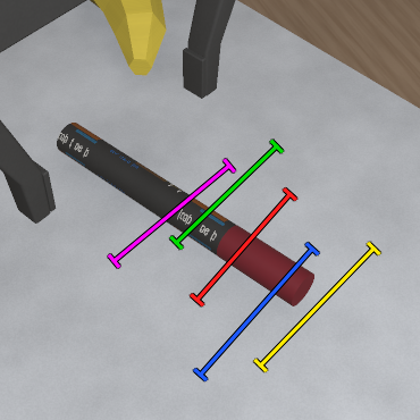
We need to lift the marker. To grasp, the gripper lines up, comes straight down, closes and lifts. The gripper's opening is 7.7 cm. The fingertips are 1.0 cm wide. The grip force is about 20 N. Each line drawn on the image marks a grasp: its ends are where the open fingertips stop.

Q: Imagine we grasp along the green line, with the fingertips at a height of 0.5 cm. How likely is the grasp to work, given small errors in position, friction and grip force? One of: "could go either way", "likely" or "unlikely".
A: likely
